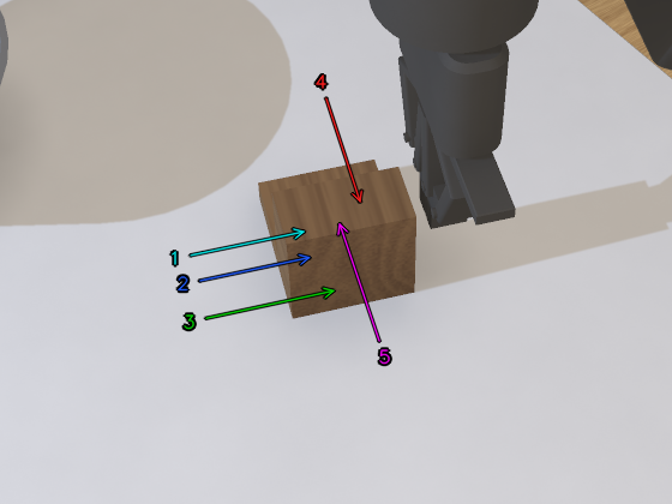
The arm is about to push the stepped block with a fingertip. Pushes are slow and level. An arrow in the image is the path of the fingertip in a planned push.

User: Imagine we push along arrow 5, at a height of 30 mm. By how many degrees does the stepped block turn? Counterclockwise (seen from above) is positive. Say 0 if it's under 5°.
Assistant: 0
